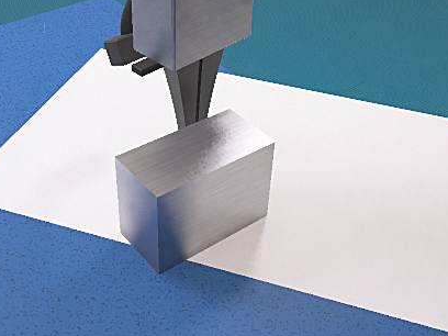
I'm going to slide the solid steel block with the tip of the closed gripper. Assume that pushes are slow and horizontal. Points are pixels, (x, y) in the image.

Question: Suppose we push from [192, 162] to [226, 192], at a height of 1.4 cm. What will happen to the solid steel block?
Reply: It slides, and turns clockwise by about 25° (seen from above).
